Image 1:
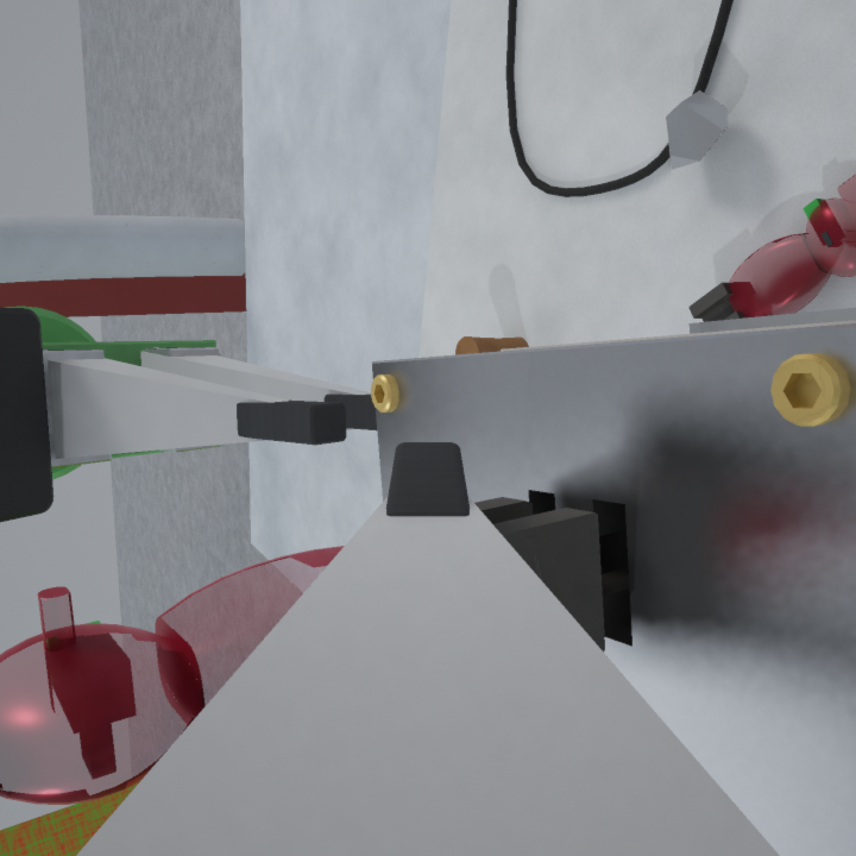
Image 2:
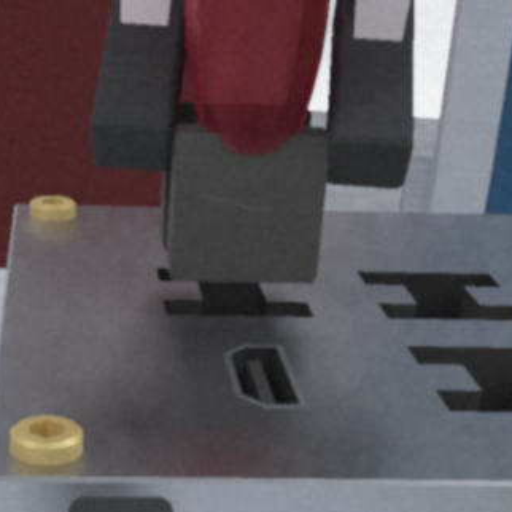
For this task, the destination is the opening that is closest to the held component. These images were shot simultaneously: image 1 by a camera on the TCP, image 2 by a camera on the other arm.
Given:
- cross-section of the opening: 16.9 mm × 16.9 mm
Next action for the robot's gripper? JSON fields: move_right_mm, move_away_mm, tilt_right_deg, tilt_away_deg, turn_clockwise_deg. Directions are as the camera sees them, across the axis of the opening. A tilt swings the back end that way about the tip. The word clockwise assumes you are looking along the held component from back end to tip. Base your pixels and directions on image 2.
{"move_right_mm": 0.0, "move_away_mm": 0.0, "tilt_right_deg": 0, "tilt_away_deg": 0, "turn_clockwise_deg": 0}
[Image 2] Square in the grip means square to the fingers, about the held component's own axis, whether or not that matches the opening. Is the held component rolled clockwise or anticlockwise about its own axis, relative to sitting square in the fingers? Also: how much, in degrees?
Anticlockwise, 9°
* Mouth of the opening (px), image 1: [577, 563]
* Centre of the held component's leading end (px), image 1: [554, 569]
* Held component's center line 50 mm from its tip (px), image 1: [128, 689]
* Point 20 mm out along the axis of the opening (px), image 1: [446, 600]
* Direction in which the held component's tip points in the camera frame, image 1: [0.83, -0.11, 0.54]
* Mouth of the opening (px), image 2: [231, 291]
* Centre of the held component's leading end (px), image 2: [233, 260]
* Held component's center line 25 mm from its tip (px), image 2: [250, 38]
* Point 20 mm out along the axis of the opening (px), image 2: [244, 120]
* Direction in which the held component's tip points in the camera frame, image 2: [-0.03, 0.89, 0.45]
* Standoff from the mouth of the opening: 0.38 cm
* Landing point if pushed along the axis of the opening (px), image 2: [231, 291]
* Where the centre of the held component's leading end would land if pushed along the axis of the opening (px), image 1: [577, 563]
